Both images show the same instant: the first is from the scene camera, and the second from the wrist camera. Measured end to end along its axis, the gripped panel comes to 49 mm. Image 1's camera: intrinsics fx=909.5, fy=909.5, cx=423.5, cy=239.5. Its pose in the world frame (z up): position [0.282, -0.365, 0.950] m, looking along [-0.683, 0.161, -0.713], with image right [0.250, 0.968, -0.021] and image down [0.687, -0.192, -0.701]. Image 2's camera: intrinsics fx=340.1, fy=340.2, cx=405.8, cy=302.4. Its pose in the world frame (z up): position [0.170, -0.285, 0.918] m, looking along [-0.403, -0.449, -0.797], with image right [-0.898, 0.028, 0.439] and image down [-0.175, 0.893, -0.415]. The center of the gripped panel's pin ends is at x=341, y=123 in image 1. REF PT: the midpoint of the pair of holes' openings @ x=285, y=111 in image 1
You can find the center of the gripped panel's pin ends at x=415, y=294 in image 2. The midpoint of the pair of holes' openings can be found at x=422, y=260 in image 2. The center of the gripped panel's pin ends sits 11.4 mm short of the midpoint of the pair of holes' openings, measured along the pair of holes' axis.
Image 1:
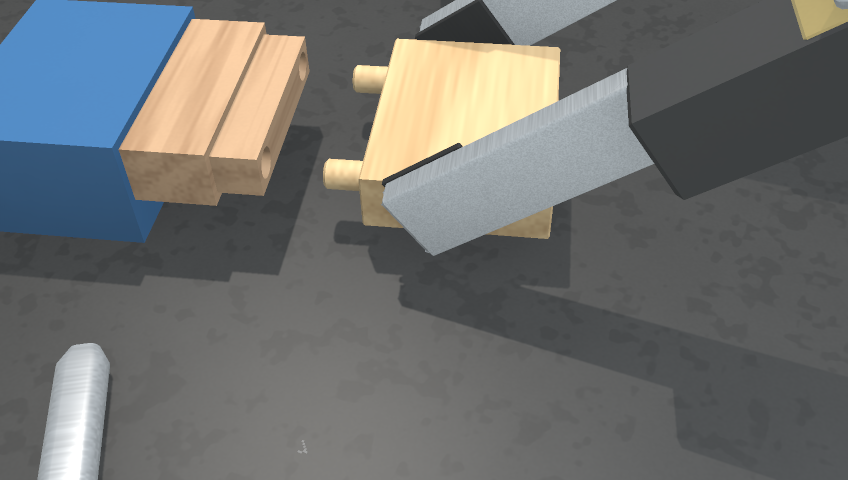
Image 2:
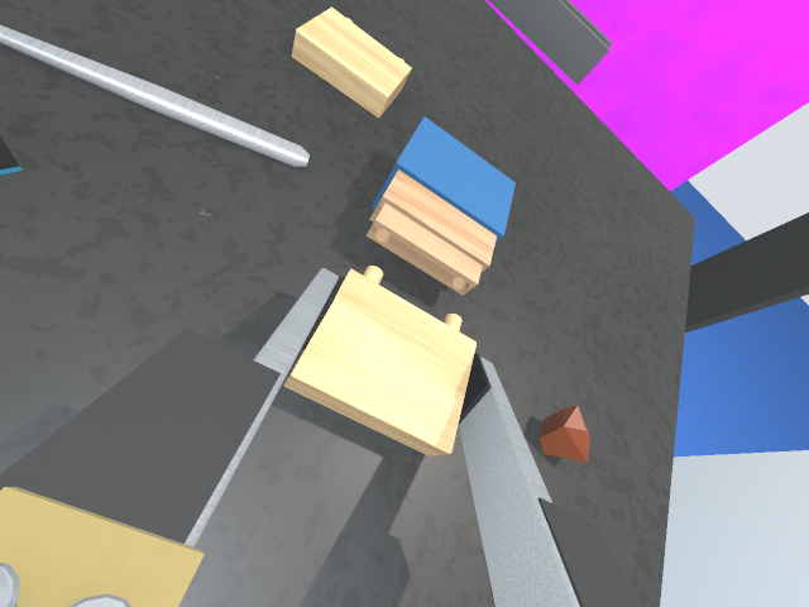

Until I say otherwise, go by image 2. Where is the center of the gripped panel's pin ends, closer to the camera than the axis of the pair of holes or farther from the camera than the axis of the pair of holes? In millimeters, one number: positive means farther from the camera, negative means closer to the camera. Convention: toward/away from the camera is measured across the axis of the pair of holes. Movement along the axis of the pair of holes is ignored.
+7

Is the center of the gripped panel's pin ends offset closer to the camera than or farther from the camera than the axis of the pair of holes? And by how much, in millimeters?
7 mm farther

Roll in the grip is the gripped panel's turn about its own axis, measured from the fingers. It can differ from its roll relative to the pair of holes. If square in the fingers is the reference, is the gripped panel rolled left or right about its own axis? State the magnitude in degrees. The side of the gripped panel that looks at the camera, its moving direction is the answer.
0 degrees

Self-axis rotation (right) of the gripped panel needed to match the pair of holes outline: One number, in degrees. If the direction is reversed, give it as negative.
0

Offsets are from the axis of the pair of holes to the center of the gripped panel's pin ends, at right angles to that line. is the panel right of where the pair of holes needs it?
yes
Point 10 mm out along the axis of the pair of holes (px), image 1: x=329, y=114
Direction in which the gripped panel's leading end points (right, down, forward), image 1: [-0.99, -0.08, 0.10]
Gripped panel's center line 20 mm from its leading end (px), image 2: x=398, y=338
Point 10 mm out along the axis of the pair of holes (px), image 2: x=414, y=279
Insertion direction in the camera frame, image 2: [0.31, -0.76, 0.57]
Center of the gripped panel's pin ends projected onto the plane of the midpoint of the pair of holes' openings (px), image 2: x=424, y=273
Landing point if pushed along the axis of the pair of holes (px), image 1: x=293, y=120

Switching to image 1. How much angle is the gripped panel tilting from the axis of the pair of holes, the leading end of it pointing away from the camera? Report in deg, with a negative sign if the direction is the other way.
0
